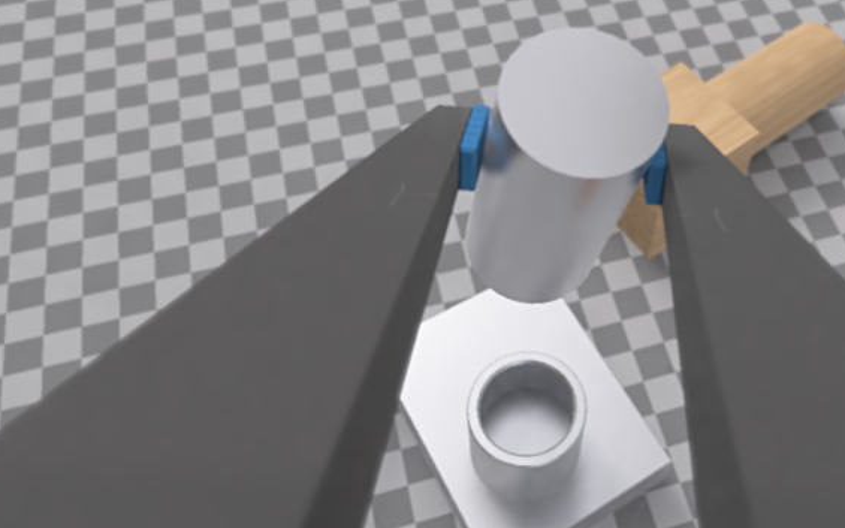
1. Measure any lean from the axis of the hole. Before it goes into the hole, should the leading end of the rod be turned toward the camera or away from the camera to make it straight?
toward

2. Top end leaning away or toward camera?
toward

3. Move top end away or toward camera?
away

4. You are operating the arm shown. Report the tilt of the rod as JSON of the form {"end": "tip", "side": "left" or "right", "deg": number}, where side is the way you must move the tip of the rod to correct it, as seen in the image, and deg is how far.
{"end": "tip", "side": "right", "deg": 7.6}

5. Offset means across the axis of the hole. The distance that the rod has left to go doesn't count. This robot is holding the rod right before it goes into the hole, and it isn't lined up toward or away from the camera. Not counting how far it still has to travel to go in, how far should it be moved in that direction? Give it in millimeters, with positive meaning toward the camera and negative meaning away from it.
-5.2 mm
